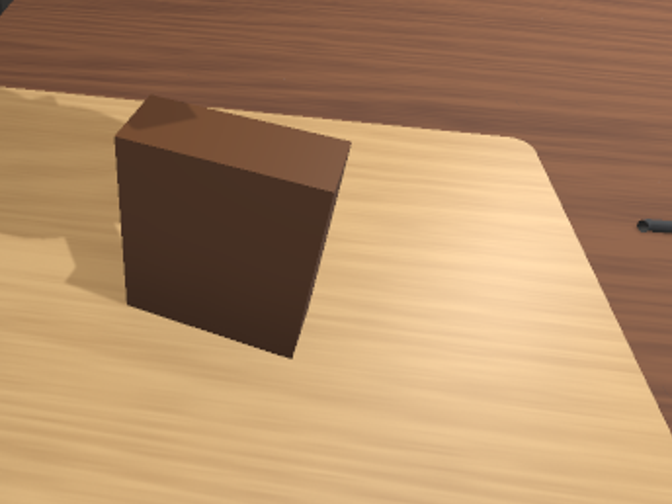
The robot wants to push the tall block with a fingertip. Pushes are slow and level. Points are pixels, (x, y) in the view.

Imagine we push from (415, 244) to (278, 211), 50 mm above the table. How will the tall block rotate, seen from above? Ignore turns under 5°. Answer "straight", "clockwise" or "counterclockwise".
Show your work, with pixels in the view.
In the view, it goes mostly left.
The center of mass is at (224, 234). Projected to the push's height, it's at (227, 200).
The push's line passes through the center of mass.
Pushing left, through the center of mass, slides it with almost no turn.
Answer: straight
